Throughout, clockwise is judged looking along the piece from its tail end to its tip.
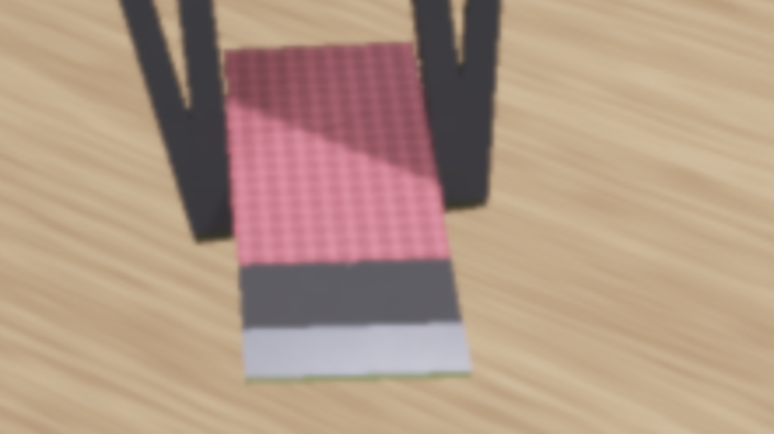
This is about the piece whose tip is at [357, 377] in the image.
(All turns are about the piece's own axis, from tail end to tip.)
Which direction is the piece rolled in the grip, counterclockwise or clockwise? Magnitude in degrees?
Counterclockwise, 6.6°
